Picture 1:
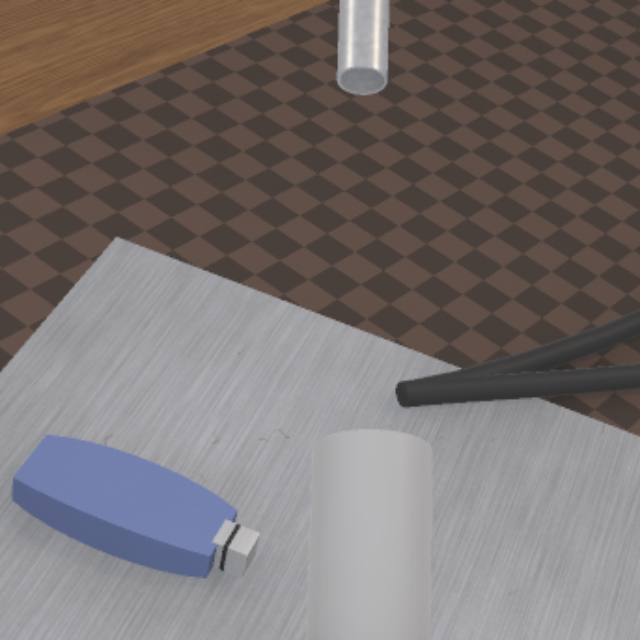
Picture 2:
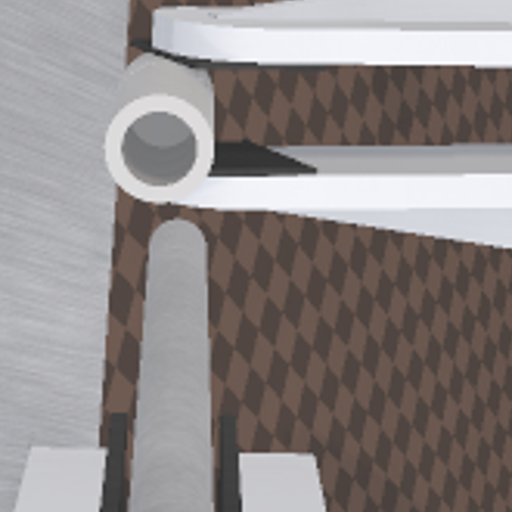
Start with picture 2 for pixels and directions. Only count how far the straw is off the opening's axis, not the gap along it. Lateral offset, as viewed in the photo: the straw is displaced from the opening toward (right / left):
Right

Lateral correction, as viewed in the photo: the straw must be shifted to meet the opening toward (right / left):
Left

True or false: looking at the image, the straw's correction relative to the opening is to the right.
False

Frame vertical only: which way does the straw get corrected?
Toward the top
